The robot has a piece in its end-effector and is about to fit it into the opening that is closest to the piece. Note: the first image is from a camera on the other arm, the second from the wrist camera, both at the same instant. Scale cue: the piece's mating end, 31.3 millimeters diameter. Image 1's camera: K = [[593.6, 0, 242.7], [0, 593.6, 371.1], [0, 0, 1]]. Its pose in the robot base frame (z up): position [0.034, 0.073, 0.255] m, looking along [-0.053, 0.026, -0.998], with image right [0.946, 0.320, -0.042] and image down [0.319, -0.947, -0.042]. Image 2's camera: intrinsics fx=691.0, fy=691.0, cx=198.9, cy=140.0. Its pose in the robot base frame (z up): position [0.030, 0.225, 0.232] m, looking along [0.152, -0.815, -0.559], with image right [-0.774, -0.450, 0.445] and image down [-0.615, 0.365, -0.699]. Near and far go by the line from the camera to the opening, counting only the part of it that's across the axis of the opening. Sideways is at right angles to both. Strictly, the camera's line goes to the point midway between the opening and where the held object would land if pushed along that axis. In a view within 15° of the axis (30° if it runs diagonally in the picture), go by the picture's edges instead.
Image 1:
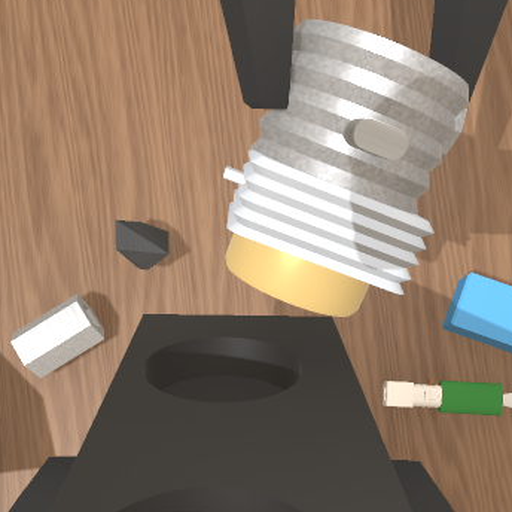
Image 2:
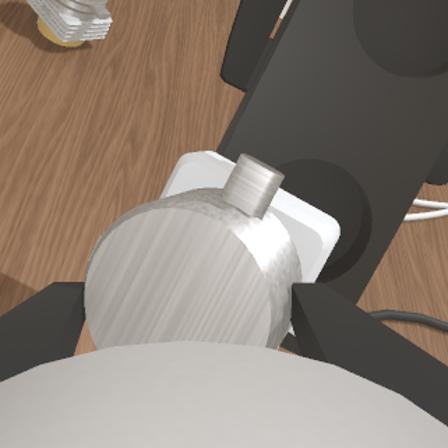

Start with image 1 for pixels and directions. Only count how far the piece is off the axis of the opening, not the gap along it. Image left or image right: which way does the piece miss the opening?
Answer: Image right
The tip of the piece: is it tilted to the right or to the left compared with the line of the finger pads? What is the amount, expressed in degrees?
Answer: 18.1 deg left
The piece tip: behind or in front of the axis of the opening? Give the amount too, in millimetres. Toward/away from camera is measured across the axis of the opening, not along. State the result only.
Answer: 12.0 mm behind
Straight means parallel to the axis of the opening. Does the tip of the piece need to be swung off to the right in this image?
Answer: Yes.
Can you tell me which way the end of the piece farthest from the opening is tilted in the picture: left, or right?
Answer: Right
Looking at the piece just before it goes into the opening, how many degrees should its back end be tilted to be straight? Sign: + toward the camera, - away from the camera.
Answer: +2.2°
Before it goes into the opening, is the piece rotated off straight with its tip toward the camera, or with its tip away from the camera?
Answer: It's rotated with its tip toward the camera.
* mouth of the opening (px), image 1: (222, 365)
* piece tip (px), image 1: (290, 286)
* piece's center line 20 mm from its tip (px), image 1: (326, 198)
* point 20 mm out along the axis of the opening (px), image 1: (222, 273)
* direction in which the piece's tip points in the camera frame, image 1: [-0.35, 0.86, 0.37]
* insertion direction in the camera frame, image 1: [-0.01, 0.91, 0.42]
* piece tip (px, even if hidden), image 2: (240, 256)
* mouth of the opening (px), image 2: (306, 223)
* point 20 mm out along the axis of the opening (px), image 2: (321, 247)
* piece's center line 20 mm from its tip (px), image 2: (217, 273)
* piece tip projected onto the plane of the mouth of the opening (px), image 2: (236, 238)
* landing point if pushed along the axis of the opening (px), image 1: (287, 346)
